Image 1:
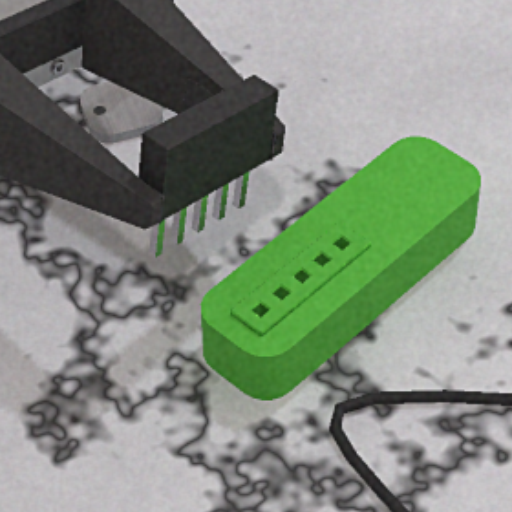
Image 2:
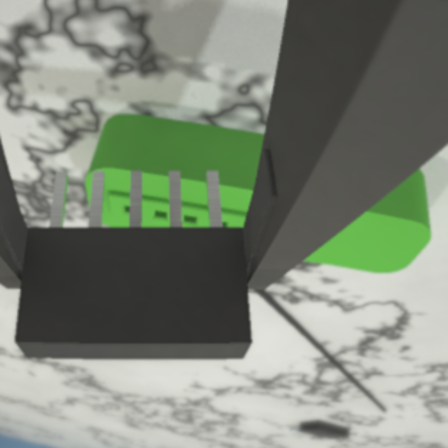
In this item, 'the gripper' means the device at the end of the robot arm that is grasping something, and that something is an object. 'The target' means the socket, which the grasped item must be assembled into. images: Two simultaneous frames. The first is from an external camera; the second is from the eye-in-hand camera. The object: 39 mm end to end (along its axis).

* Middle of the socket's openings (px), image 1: (301, 275)
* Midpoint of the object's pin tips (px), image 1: (197, 228)
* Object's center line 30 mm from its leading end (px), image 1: (208, 139)
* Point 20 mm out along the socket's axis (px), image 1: (302, 225)
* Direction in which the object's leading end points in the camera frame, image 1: [-0.08, 0.75, 0.66]
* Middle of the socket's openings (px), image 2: (189, 220)
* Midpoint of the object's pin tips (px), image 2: (136, 174)
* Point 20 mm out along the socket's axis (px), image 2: (176, 288)
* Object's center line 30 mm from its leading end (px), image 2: (133, 304)
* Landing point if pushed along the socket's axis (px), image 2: (144, 147)
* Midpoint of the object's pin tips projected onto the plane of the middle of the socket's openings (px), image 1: (198, 247)
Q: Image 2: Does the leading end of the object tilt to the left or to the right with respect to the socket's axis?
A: Left
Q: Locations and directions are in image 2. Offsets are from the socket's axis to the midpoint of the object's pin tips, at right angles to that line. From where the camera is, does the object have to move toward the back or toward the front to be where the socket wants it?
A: back
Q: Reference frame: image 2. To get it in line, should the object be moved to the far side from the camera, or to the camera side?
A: To the far side from the camera, 25.7 mm.
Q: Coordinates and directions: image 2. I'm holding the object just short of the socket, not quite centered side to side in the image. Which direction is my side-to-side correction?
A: Rightward.
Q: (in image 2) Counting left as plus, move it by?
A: -14.5 mm
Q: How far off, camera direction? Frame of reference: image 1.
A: 10.6 mm too far from the camera.
